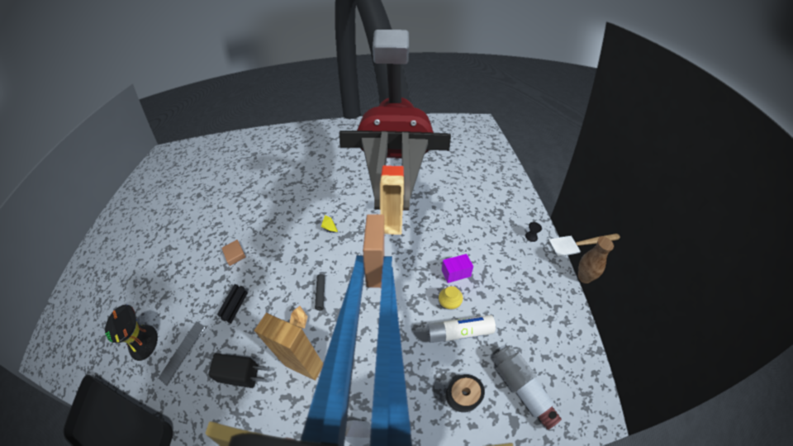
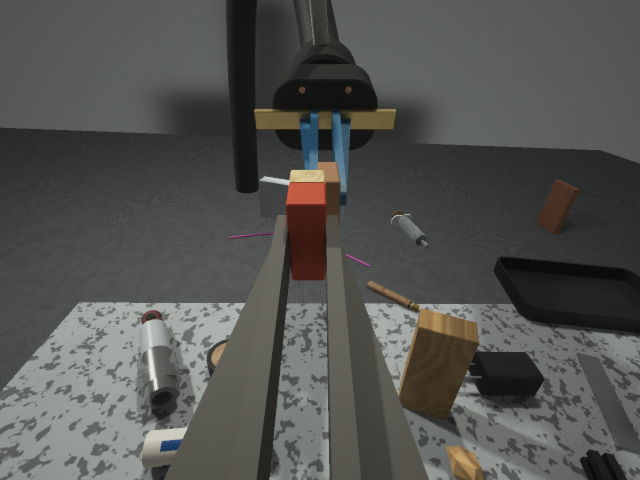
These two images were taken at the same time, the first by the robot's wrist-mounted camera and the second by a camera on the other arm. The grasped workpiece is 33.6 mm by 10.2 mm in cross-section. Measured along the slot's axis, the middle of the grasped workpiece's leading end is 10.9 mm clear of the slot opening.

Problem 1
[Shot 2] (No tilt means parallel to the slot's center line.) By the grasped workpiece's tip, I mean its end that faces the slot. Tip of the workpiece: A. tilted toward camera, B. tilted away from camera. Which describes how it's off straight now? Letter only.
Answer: A

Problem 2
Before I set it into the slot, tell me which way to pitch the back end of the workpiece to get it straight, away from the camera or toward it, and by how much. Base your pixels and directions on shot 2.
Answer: Toward the camera by 8°

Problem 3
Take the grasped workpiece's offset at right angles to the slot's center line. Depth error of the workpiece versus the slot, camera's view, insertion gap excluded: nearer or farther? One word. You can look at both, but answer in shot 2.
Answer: farther

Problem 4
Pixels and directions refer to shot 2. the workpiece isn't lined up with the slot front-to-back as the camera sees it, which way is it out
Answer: back, away from the camera
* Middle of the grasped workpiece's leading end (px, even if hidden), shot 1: [375, 234]
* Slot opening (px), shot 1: [391, 209]
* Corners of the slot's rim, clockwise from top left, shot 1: [382, 184], [401, 185], [399, 232], [382, 232]
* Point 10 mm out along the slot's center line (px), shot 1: [391, 219]
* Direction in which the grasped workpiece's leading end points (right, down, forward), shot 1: [0.02, -0.69, 0.73]
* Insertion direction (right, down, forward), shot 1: [0.03, -0.58, 0.81]
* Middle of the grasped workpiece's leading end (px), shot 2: [328, 215]
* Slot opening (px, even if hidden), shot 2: [309, 209]
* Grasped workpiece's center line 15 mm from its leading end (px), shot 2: [327, 201]
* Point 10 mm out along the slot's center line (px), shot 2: [309, 196]
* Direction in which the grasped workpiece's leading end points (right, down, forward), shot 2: [0.01, 0.54, -0.84]
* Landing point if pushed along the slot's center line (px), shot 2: [329, 229]
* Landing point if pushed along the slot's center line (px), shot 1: [377, 224]

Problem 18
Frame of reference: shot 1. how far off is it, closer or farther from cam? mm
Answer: farther, 11 mm

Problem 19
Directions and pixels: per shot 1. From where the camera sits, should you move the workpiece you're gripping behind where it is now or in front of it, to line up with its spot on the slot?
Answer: In front

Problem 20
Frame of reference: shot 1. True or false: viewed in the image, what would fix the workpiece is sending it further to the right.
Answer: True

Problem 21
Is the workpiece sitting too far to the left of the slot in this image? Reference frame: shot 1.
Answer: Yes
